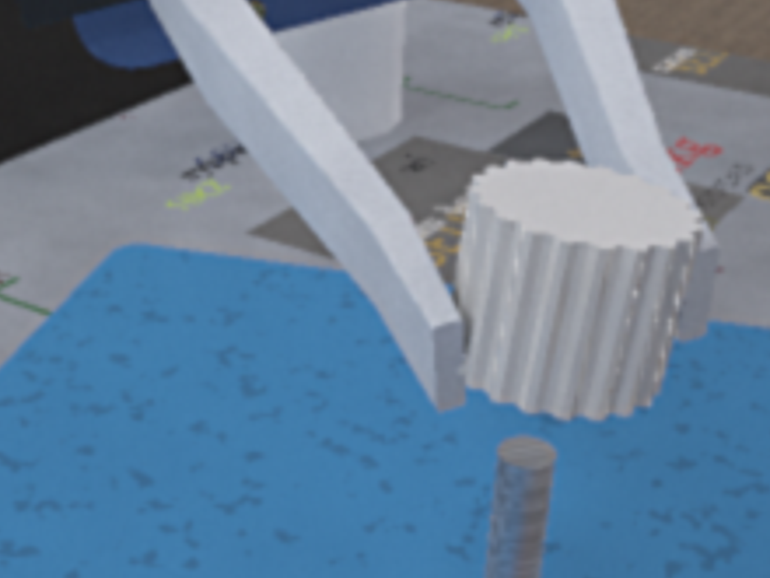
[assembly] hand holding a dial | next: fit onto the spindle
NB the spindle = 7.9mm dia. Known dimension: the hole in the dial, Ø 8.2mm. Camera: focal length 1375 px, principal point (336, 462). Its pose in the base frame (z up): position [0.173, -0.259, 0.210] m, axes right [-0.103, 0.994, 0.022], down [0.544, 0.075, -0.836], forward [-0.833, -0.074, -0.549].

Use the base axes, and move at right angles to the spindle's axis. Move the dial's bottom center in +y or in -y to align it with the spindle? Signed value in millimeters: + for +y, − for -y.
-1.9
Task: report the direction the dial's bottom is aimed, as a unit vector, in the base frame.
[0.03, -0.09, -1.00]
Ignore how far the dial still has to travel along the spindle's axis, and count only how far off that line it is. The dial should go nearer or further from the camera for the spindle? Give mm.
Nearer, 1.5 mm.
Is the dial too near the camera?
No
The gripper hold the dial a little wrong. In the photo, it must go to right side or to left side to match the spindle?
Left side
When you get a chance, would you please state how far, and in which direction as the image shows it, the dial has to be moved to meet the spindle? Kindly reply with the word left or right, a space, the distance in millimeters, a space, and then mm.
left 1.7 mm
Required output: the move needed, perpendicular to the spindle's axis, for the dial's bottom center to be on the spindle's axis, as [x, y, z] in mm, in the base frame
[1.4, -1.9, 0.0]
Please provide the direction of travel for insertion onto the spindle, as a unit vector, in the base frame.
[0.00, 0.00, -1.00]
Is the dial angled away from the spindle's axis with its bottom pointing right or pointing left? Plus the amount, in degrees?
left, 5°
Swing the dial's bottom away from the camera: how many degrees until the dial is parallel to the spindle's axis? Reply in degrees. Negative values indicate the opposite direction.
+2
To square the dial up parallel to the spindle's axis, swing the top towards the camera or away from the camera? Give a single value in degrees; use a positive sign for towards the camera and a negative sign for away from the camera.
+2
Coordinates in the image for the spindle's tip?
(526, 452)
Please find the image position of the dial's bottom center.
(550, 364)
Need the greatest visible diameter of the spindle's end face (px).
58 px
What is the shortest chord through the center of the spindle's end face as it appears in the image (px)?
31 px
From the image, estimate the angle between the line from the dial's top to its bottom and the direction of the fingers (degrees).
74°
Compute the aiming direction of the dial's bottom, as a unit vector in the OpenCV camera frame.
[-0.11, 0.84, 0.53]
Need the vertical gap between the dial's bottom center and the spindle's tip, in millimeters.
12.9 mm
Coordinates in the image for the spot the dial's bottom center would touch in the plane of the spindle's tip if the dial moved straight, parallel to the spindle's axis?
(540, 447)
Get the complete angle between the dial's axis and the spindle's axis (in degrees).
5°
